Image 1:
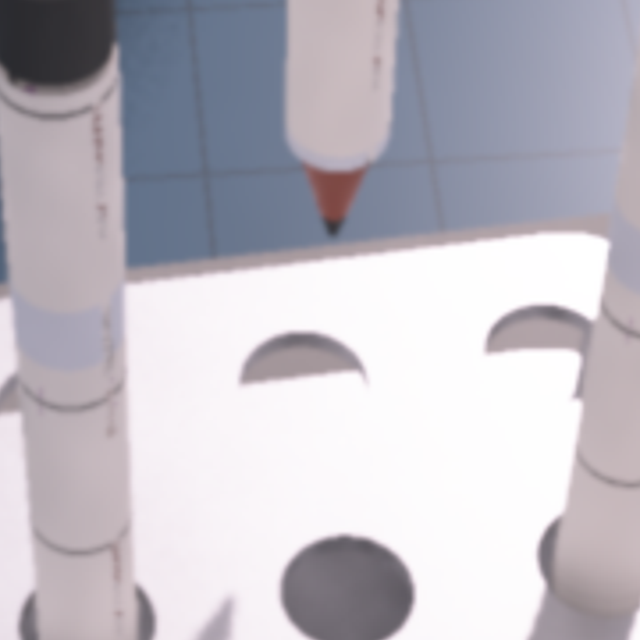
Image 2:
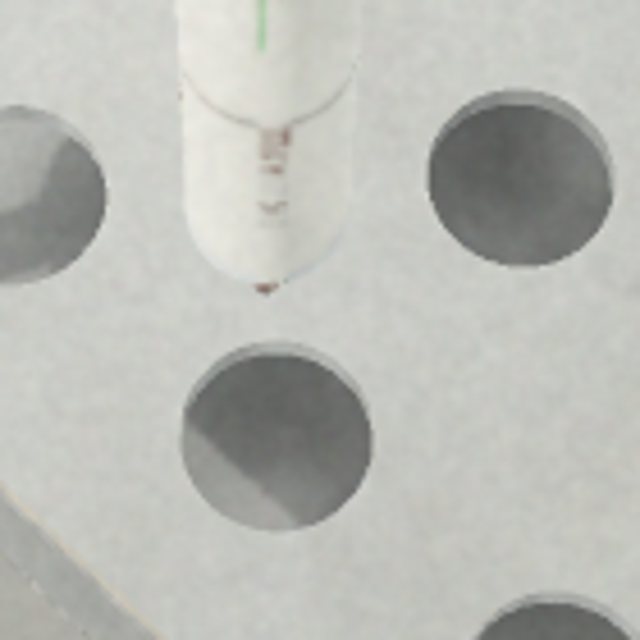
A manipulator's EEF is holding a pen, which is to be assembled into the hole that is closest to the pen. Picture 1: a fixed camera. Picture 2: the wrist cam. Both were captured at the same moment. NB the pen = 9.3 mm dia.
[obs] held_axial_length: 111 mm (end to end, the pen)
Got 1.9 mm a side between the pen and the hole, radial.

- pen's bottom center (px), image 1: (332, 233)
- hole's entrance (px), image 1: (303, 381)
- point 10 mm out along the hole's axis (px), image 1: (306, 321)
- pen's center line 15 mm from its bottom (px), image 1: (337, 127)
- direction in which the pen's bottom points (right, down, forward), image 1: [0.01, 0.62, 0.78]
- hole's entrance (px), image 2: (276, 435)
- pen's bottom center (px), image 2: (265, 287)
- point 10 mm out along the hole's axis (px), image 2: (277, 390)
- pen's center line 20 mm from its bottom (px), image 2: (267, 174)
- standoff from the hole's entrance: 24.4 mm
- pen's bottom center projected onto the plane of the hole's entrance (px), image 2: (265, 404)
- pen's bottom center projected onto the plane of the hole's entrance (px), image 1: (324, 387)

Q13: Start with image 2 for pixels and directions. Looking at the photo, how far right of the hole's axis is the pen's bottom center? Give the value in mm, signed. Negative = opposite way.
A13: -0.7

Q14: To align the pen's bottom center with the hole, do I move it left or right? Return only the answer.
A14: right
